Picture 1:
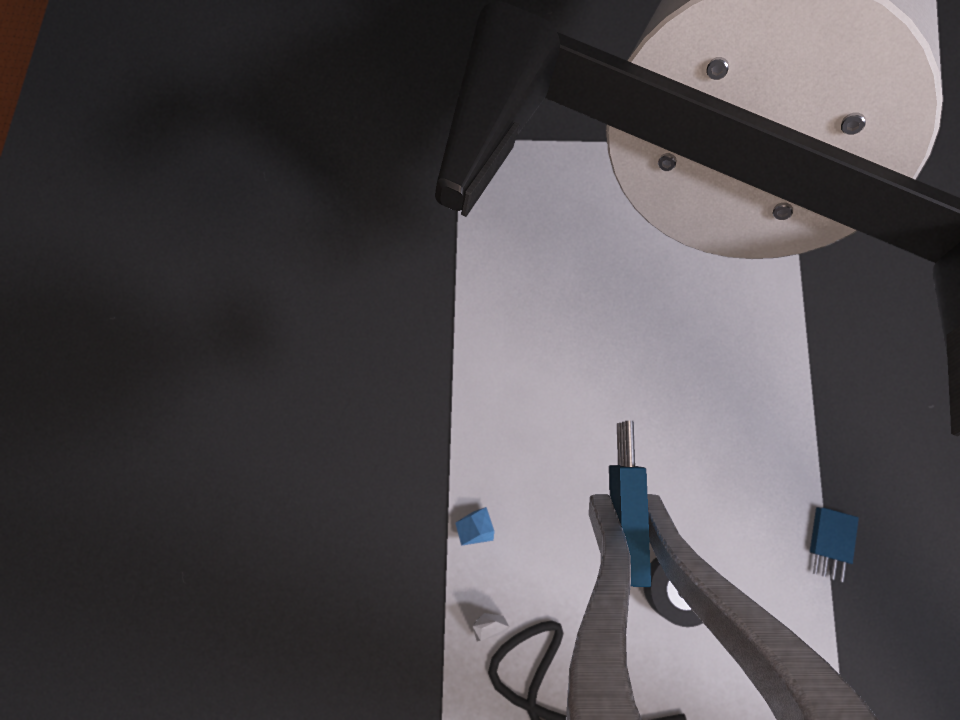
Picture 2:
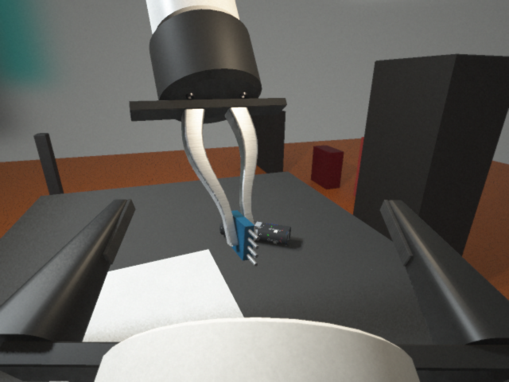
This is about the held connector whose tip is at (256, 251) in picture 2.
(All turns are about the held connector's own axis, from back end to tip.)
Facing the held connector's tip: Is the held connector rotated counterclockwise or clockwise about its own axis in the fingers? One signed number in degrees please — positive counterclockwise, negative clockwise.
-5.4

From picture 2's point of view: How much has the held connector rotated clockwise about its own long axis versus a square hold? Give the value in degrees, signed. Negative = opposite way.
5.4

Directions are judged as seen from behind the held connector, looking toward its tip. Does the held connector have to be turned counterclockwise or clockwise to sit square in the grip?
clockwise
